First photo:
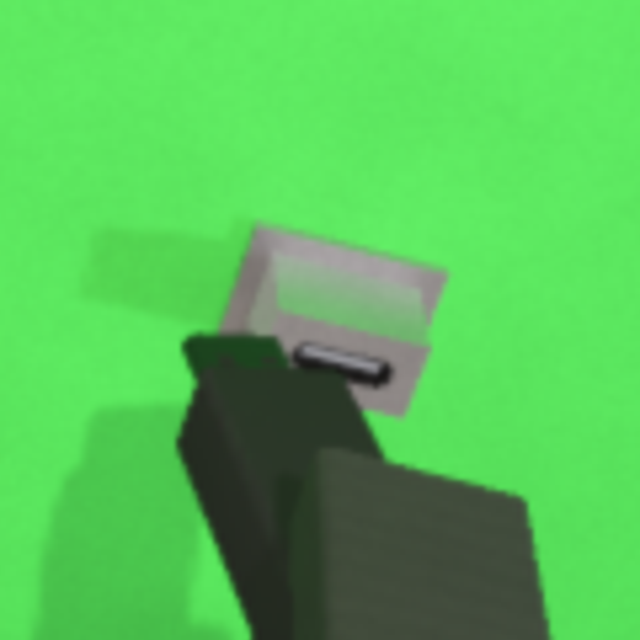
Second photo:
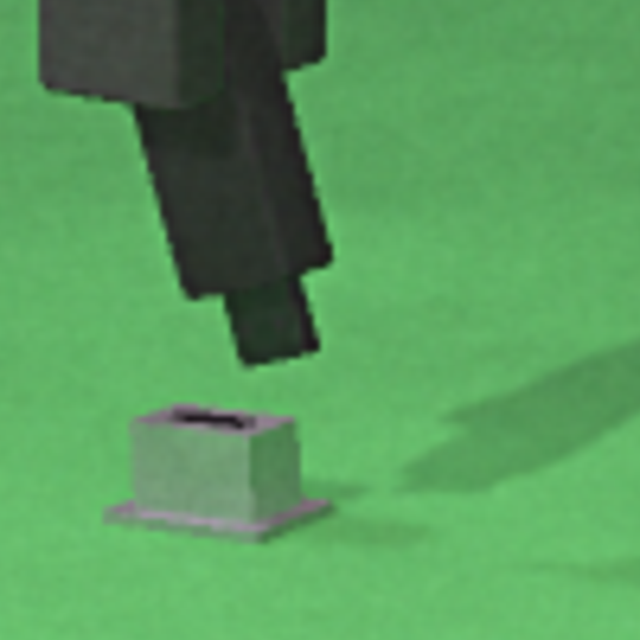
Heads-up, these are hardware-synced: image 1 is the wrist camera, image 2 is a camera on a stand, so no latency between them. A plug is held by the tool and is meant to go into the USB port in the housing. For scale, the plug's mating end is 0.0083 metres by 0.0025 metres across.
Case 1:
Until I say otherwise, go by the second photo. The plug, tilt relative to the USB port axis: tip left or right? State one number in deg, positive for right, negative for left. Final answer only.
12
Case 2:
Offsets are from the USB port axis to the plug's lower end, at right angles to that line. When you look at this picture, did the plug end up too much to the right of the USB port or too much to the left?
right
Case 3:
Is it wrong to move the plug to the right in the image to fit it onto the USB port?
Yes
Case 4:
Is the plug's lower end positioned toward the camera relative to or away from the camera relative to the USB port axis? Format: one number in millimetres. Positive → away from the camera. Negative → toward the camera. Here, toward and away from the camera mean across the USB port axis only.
-10.7
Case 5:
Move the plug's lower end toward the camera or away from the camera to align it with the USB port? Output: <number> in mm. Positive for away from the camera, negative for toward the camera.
10.7
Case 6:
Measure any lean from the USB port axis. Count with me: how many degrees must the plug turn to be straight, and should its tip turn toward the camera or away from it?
10 degrees, away from the camera.
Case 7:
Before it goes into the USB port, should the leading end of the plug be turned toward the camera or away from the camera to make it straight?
away
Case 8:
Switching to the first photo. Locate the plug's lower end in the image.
(230, 344)
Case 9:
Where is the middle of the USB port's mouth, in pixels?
(342, 365)
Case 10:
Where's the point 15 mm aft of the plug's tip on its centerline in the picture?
(293, 484)
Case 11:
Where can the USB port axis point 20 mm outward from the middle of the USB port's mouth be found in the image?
(368, 538)
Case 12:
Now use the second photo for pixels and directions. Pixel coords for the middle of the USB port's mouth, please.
(213, 419)
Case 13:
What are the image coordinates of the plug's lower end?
(281, 359)
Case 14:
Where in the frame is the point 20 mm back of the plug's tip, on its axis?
(221, 139)
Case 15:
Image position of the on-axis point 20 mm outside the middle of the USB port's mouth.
(201, 201)
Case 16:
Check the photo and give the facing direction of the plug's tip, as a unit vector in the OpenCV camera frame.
[0.24, 0.97, 0.11]
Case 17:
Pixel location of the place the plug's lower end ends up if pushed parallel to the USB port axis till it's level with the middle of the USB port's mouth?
(285, 446)
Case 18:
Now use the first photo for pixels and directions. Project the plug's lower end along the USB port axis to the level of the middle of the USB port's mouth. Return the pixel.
(225, 283)
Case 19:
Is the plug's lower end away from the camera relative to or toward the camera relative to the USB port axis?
Toward
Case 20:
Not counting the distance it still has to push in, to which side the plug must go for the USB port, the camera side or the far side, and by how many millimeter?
To the far side, 8.9 mm.
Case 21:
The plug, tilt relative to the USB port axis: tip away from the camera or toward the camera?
Toward
